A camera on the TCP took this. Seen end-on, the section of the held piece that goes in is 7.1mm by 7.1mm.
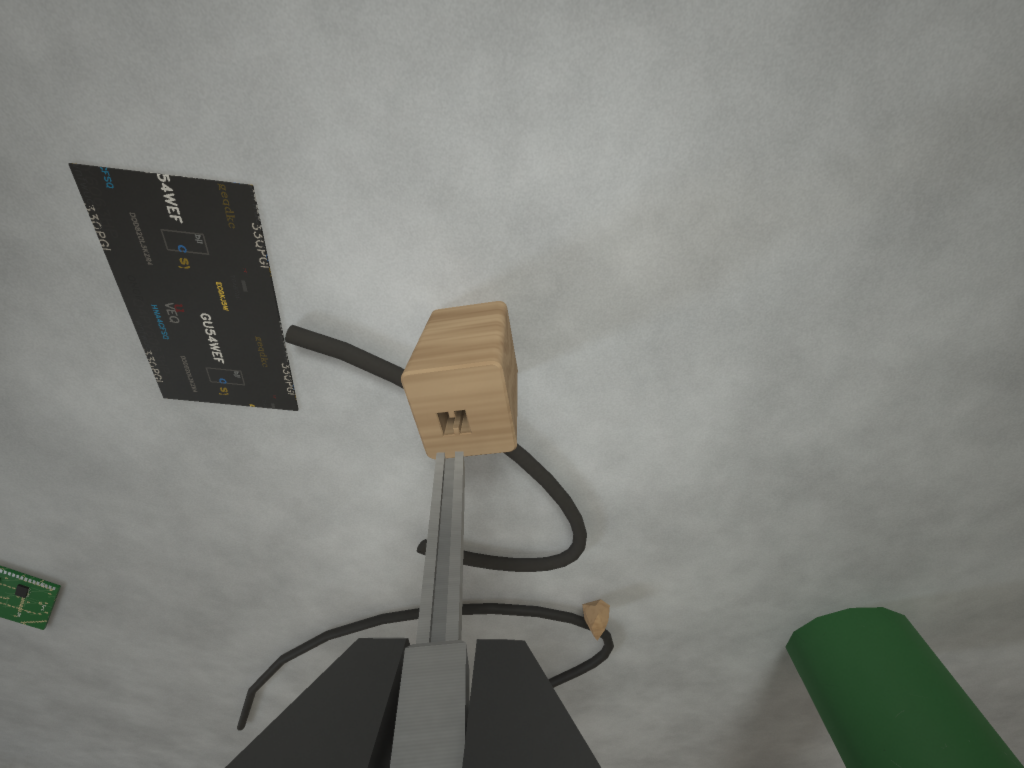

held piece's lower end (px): (451, 461)
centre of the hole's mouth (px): (454, 423)
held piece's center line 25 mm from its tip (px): (446, 540)
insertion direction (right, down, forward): [0.01, -0.52, 0.85]
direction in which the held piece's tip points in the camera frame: [-0.09, -0.53, 0.84]
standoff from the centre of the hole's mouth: 11 mm
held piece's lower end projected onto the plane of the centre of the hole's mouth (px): (456, 436)

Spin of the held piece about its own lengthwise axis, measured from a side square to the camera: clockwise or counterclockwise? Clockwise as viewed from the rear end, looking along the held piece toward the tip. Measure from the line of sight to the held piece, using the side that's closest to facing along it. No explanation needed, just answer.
counterclockwise

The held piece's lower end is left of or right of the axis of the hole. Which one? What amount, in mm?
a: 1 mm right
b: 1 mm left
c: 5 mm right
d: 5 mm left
a

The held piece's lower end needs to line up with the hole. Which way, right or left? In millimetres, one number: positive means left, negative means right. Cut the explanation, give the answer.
+1

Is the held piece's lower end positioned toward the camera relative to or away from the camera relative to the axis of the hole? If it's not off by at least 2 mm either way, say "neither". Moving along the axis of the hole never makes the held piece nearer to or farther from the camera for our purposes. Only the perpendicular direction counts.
away

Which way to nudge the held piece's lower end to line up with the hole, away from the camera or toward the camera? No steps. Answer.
toward

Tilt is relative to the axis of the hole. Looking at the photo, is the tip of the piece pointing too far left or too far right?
It's pointing too far left.

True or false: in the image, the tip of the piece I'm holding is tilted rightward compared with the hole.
False

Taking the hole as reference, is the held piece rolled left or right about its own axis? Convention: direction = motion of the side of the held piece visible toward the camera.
right

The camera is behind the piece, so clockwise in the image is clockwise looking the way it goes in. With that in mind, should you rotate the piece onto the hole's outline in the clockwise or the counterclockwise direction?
Rotate it in the counterclockwise direction.
